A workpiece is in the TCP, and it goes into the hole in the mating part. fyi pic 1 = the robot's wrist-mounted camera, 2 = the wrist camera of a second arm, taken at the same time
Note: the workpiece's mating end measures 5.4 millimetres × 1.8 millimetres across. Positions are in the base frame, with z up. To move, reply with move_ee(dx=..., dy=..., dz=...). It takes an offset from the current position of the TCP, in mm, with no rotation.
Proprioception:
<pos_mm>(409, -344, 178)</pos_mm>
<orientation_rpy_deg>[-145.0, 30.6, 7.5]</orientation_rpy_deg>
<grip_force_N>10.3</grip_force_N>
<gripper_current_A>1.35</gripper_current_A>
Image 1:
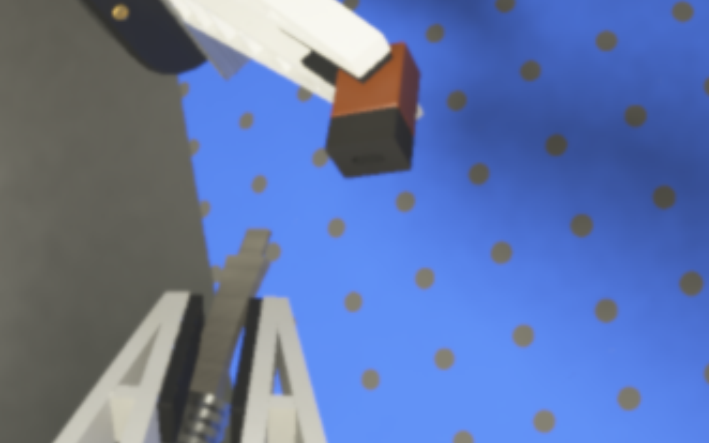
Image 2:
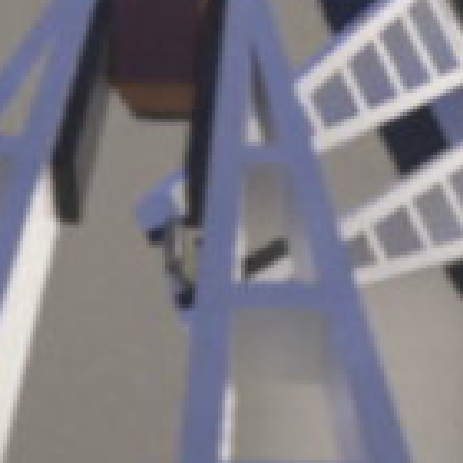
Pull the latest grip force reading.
10.3 N
